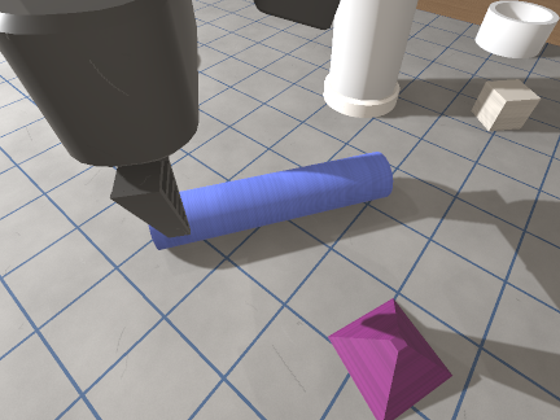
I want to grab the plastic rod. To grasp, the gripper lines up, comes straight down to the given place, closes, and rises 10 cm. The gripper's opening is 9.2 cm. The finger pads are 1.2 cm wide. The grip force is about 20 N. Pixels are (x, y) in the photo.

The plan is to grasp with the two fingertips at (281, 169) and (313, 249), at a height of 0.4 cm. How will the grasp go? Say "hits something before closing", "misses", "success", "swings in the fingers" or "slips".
success
